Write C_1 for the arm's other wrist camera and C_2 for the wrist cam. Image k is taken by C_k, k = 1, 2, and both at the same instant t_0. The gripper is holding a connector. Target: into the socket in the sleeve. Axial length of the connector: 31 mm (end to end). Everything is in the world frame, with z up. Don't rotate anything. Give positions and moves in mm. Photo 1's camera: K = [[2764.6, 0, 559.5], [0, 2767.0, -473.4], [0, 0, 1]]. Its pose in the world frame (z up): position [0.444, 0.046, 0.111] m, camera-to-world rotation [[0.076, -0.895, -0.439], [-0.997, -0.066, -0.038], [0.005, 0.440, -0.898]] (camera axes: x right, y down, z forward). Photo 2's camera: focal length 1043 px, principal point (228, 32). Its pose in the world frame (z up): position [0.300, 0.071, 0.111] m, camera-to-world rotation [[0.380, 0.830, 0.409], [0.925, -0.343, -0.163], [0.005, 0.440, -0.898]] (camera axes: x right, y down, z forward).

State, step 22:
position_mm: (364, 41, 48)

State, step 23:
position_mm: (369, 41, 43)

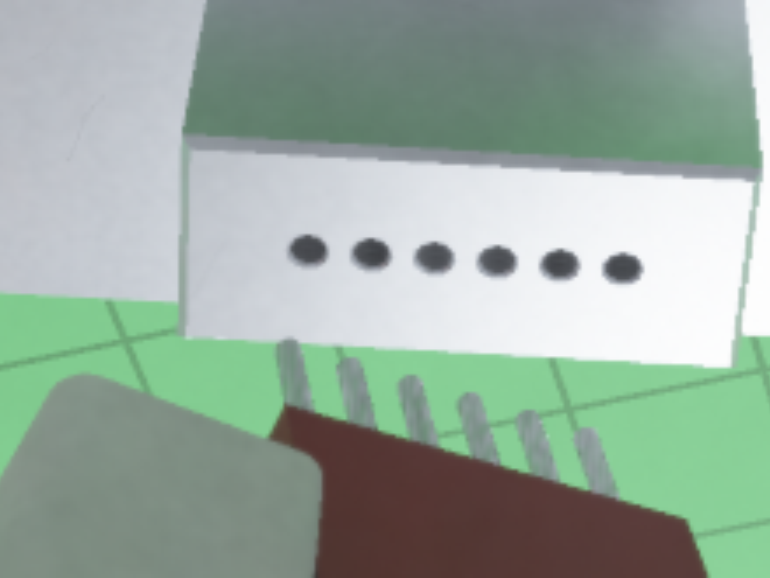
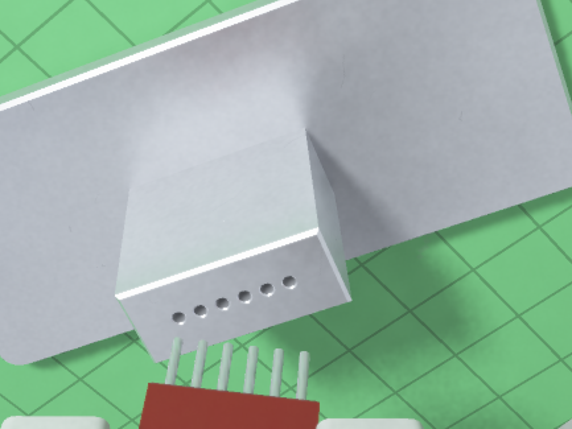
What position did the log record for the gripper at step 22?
(364, 41, 48)
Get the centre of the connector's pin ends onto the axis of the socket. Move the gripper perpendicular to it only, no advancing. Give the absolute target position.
(369, 40, 43)
